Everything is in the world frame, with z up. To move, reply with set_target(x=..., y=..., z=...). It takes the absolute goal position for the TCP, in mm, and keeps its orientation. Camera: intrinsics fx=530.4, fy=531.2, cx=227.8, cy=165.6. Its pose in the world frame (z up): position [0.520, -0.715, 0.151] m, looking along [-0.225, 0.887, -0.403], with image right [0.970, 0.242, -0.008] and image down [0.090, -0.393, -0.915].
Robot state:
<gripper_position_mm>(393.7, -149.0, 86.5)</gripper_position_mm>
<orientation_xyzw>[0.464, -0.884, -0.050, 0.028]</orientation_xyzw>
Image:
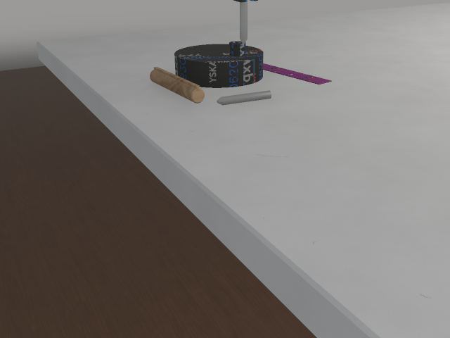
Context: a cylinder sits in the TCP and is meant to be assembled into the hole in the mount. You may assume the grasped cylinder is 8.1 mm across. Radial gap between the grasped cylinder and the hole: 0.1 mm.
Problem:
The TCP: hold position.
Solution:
set_target(x=393.7, y=-149.0, z=86.5)
